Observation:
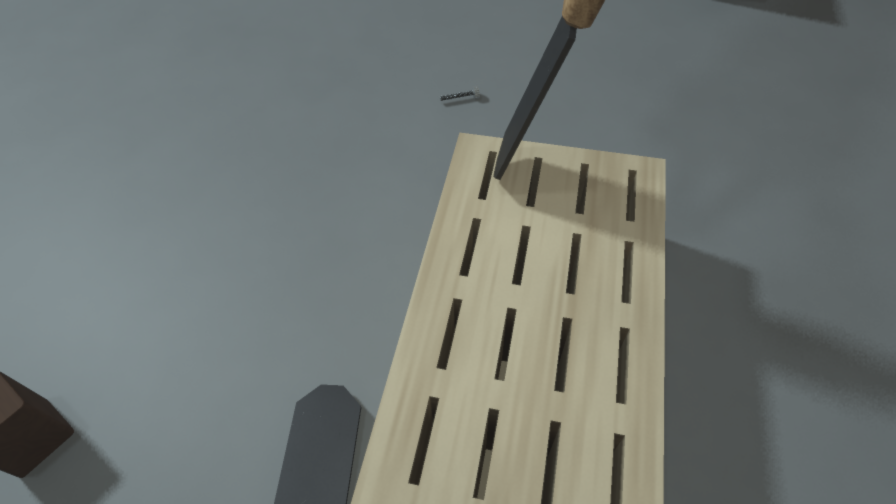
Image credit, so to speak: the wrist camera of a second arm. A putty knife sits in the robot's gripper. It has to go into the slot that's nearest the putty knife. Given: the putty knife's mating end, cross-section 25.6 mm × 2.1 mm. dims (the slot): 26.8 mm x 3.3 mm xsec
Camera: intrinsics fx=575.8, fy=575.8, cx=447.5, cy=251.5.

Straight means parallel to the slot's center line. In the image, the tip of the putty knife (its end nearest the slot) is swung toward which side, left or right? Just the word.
left
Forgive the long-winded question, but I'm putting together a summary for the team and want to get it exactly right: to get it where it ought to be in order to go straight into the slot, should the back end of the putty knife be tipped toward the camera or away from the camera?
Away
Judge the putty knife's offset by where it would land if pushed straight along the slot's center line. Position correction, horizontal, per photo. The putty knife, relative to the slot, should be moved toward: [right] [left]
Left
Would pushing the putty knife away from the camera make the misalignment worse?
Yes
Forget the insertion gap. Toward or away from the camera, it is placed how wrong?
Too far away from the camera
